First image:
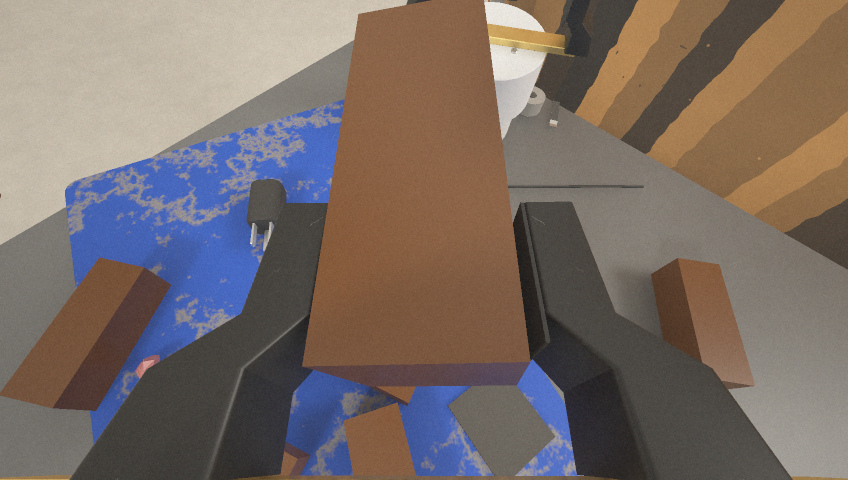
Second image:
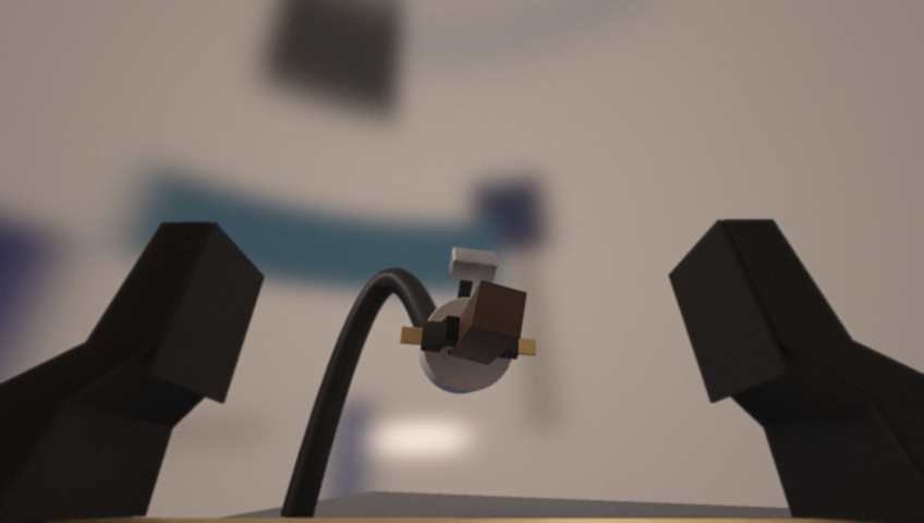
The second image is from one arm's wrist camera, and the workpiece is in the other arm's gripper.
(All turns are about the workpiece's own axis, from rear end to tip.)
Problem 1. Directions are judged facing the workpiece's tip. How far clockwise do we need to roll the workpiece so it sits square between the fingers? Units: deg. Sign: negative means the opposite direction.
-10
